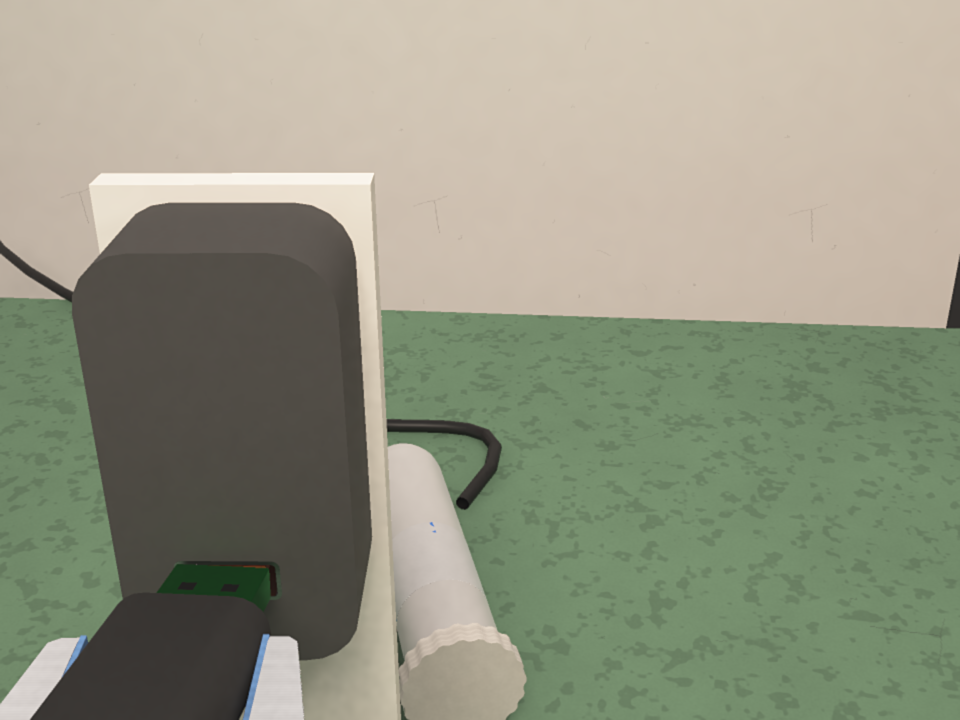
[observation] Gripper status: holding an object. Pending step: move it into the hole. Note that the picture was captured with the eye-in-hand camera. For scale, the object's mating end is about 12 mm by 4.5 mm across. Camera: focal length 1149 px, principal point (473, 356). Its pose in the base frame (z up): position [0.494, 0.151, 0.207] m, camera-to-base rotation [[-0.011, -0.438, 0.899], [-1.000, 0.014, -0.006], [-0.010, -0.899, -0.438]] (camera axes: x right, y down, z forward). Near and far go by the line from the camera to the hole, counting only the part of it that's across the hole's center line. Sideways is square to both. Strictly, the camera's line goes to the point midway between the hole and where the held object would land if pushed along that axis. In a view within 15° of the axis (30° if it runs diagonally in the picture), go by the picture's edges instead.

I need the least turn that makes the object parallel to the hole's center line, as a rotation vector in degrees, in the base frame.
[0, -9, 4]

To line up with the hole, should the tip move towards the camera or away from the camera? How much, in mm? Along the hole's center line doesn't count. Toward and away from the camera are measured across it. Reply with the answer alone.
1.1 mm away

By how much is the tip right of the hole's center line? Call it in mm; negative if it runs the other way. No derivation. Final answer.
-0.5

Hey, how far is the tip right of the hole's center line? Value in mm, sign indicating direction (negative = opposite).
-0.5

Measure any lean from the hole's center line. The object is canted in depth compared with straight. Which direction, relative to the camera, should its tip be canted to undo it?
Toward the camera

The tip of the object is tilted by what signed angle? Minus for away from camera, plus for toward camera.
-7°

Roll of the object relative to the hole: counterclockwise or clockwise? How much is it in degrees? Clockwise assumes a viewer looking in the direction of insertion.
0°

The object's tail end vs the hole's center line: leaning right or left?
left

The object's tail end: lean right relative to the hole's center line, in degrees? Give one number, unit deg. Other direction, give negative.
-7

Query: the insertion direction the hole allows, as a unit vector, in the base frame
[1.00, -0.03, 0.00]

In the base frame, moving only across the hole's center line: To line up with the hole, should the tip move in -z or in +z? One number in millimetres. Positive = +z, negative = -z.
-1.2

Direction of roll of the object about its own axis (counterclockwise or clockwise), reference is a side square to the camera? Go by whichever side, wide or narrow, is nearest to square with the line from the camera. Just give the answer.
counterclockwise

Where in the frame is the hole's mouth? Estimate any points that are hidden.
(228, 580)

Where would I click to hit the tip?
(223, 580)

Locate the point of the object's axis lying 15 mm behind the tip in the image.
(184, 644)

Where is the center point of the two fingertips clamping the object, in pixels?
(177, 649)

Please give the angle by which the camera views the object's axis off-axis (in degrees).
33

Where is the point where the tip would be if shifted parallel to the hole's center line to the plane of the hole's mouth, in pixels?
(226, 572)

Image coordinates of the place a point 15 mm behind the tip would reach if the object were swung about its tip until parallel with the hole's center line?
(195, 661)

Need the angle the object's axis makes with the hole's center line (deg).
9
